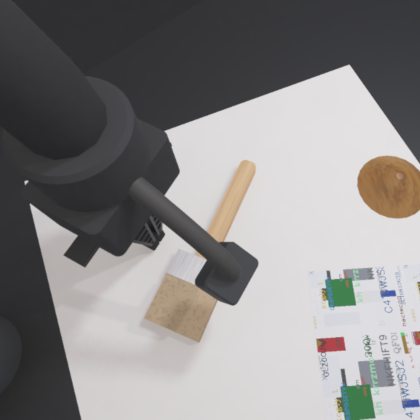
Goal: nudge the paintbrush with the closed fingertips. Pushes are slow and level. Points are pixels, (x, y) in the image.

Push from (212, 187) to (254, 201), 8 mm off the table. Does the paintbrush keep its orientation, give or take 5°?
No

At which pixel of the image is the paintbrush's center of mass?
(204, 260)

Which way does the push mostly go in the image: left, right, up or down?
right
